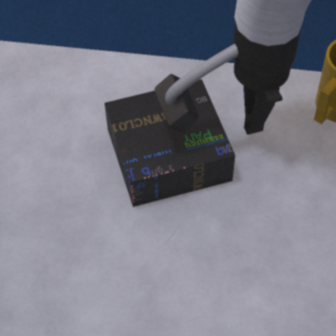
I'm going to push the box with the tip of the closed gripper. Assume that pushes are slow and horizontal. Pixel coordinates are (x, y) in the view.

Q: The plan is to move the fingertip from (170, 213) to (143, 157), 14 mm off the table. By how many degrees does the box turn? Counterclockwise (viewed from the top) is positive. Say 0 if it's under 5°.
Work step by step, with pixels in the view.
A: In the view, it goes mostly up.
The center of mass is at (168, 141). Projected to the push's height, it's at (168, 148).
The push's line passes left of the center of mass.
Pushing up, left of the center of mass, turns it clockwise.
Answer: -26
